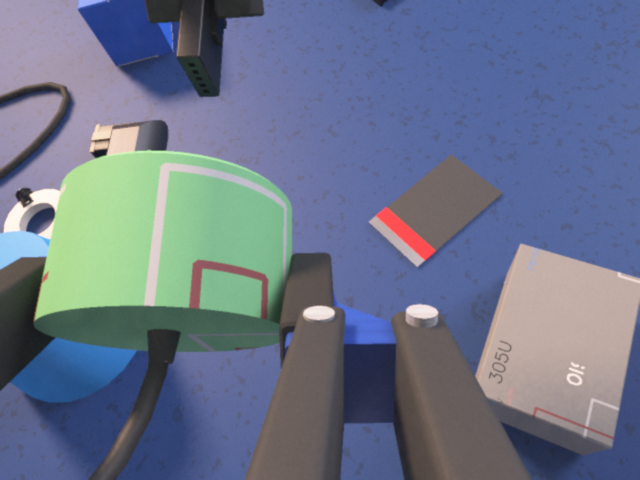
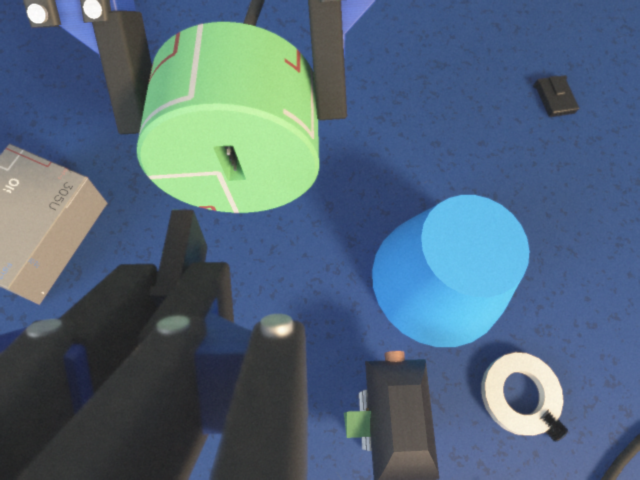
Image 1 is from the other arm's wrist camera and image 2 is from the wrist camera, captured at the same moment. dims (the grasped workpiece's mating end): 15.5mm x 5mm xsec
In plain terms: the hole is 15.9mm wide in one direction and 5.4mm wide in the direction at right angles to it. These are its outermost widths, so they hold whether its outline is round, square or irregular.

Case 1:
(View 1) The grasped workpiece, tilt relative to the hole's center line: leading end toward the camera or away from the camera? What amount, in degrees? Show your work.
Leading end at (199, 78)
20 mm back along its center line: (205, 2)
If it were straight, that would be at (205, 9)
The difference has a component of 7.1 px toward the camera
At about 3.34 px/mm, that's 7.1 / 3.34 = 2.1 mm
Its tail end leans asin(2.1 / 20) = 6° that way, so its leading end points away from the camera
=> away, 6 degrees
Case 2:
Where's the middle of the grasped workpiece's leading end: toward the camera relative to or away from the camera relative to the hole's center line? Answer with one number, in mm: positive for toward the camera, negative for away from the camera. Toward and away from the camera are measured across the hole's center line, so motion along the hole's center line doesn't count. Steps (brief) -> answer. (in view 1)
View 1: leading end at (199, 78), hole at (177, 201)
View 2: leading end at (190, 228), hole at (230, 164)
Let g be the gap along the axis, d the offset away from view 1's camera, and s the offset to the right in view 1
s ≈ 2.0 mm
In view 1 it looks 27.5 mm out along the axis: 0.91 g - 0.42 d = 27.5
In view 2 it looks 15.7 mm out along the axis: 0.81 g + 0.48 d + 0.33 s = 15.7
Solving: g = 25.1 mm, d = -11.1 mm
=> 11.1
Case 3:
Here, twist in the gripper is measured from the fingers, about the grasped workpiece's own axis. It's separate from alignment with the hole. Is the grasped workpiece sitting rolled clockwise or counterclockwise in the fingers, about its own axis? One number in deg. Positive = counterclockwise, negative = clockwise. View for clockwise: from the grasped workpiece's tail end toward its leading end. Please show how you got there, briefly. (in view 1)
Across its leading end, its midline runs from (188, 79) to (210, 78)
Square in the fingers, that would run from (188, 79) to (210, 78)
So it's rolled about 0°
=> 0
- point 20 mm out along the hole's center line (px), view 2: (225, 228)
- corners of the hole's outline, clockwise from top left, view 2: (212, 146), (233, 145), (246, 179), (227, 181)
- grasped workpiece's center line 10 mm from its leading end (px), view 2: (183, 266)
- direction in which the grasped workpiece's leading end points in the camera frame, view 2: [0.01, -0.84, 0.55]
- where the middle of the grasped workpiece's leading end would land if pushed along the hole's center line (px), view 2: (200, 142)
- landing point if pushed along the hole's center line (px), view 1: (189, 179)
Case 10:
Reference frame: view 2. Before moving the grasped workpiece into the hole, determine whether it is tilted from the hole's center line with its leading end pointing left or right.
right
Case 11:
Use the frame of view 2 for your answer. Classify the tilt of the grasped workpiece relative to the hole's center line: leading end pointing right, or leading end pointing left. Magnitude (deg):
right, 3 degrees
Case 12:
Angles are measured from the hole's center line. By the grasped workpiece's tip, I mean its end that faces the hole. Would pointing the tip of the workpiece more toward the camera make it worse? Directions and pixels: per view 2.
No
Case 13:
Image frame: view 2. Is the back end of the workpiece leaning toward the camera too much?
Yes
